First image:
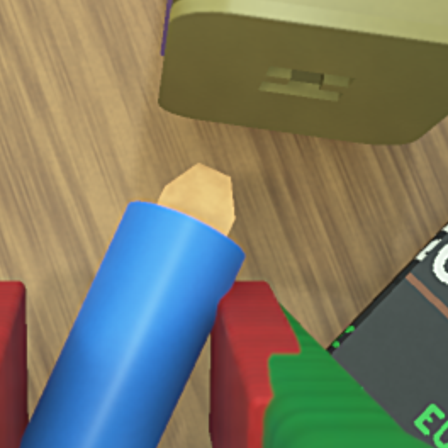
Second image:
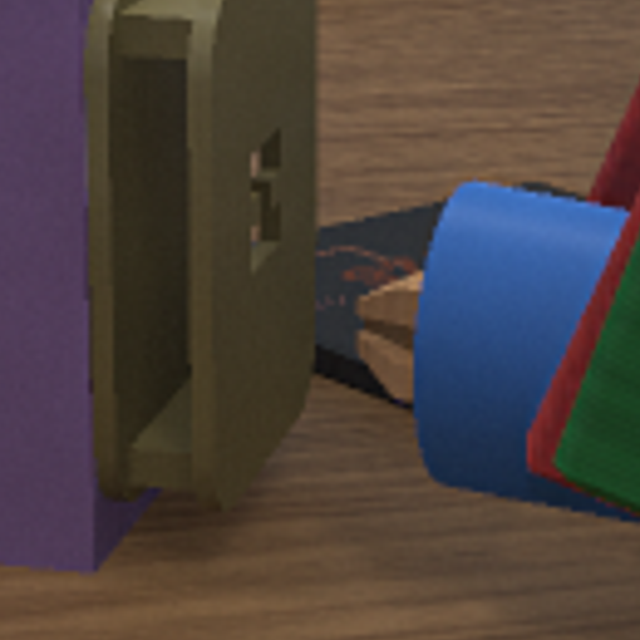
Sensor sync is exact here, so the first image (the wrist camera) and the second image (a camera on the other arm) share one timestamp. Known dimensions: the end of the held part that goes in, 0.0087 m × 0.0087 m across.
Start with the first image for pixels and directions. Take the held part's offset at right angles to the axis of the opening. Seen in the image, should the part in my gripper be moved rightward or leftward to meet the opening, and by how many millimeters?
Rightward, 9 mm
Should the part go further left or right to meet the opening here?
right
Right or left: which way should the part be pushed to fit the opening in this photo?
It should be pushed to the right.
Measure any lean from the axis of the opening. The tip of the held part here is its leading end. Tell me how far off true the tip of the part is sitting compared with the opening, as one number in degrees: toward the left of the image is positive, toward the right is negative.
-17°
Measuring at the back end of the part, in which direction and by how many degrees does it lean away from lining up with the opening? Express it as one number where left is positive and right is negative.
+17°
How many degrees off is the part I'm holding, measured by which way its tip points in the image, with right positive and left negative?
17°
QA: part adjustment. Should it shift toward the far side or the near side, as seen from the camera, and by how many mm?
Near side, 5 mm
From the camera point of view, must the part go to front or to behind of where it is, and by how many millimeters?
To front, 5 mm
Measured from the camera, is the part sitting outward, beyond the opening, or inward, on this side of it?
Outward
